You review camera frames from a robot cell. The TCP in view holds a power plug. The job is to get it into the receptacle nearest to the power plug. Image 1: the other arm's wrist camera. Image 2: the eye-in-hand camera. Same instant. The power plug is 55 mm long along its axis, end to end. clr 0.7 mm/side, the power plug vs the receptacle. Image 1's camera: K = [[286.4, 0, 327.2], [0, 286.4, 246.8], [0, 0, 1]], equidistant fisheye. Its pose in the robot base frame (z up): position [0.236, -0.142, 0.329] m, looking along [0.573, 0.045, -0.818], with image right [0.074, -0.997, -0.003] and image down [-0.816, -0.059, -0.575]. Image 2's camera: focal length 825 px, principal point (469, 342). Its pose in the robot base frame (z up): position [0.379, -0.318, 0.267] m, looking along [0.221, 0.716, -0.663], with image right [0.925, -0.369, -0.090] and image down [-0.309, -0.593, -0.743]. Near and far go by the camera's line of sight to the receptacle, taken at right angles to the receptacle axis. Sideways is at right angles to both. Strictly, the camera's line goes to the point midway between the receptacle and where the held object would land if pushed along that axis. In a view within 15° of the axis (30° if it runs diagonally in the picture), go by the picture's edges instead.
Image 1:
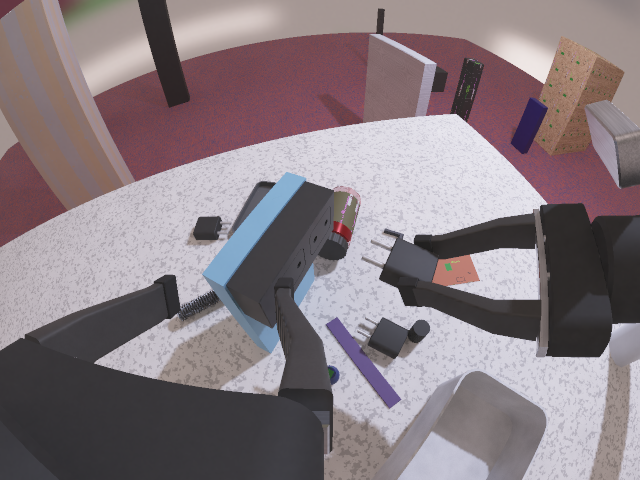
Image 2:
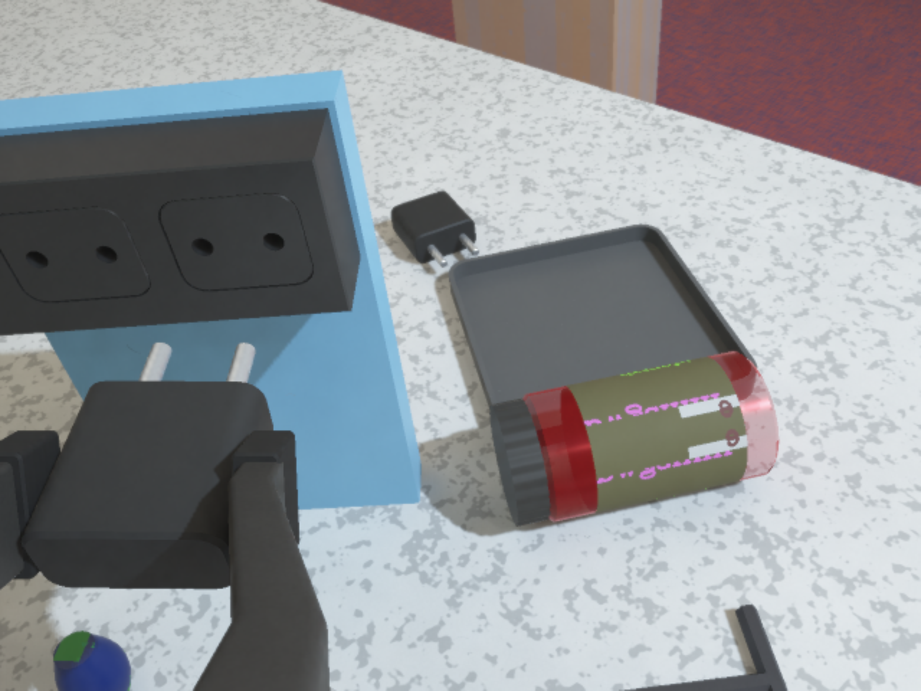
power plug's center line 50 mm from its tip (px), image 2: (139, 540)
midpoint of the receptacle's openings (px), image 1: (320, 230)
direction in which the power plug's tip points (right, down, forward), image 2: [0.01, -0.70, 0.71]
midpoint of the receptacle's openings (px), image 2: (237, 244)
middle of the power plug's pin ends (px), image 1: (366, 248)
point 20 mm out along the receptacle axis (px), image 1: (343, 239)
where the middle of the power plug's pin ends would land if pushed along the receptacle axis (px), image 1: (321, 230)

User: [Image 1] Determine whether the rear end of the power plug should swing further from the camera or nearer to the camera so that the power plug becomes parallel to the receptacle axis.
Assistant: nearer

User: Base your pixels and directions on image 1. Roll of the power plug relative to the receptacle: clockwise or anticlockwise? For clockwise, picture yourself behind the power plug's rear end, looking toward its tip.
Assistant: clockwise
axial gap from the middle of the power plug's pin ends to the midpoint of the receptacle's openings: 40 mm
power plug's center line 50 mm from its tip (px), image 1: (425, 274)
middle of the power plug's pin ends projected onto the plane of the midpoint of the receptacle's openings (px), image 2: (240, 246)
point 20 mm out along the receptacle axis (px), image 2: (220, 291)

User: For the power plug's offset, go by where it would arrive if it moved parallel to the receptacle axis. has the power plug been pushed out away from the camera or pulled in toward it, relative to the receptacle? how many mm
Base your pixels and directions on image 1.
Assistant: pushed out away from the camera, 1 mm

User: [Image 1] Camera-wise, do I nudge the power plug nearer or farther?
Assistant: nearer
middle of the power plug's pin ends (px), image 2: (204, 347)

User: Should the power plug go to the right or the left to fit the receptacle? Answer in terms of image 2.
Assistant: It should go to the left.

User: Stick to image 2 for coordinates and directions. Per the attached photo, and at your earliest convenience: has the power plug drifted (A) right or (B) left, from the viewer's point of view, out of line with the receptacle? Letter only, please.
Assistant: A
